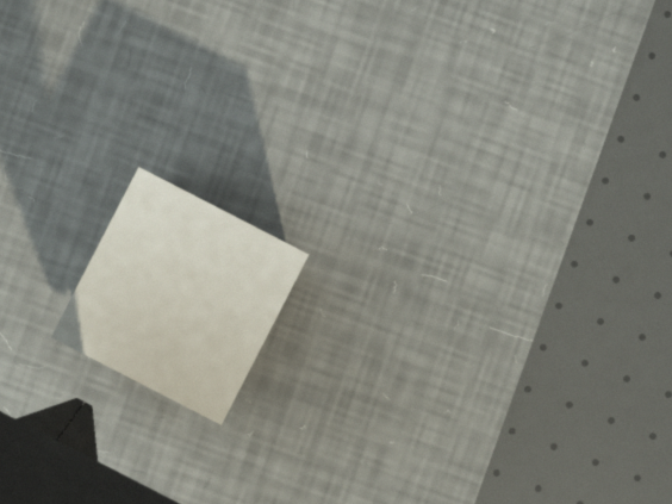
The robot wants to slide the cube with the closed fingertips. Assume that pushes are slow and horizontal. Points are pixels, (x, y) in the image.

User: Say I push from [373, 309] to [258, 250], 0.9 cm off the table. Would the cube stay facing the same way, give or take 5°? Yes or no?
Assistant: No
